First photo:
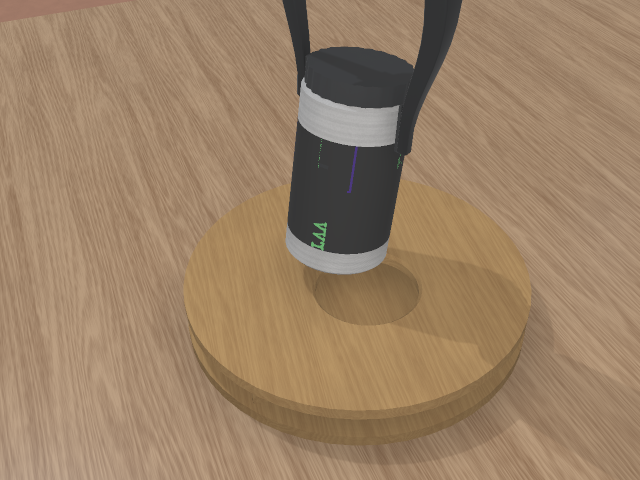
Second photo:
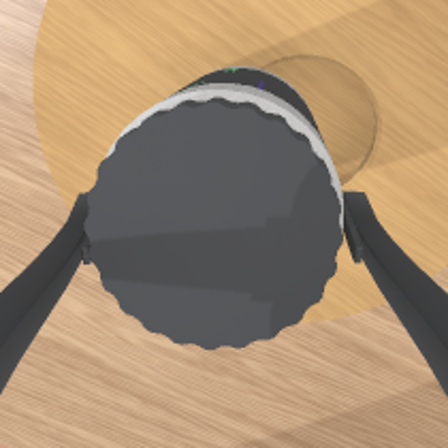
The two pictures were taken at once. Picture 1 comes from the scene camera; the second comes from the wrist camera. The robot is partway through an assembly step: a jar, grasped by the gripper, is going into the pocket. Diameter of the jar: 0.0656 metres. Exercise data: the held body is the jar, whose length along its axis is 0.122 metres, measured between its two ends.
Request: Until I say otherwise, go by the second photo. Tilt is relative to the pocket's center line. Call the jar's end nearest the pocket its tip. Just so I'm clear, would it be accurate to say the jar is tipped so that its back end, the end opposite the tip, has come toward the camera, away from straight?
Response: Yes
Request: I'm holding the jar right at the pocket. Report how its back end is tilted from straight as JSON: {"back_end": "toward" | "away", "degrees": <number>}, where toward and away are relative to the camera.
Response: {"back_end": "toward", "degrees": 9.6}
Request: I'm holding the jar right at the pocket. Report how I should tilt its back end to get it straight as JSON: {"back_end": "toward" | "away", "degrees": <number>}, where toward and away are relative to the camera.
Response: {"back_end": "away", "degrees": 9.6}
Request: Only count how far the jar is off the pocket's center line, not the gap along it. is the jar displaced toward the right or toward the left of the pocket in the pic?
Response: toward the left
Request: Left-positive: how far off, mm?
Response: 26.9 mm
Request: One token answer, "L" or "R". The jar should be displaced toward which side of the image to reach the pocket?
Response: R
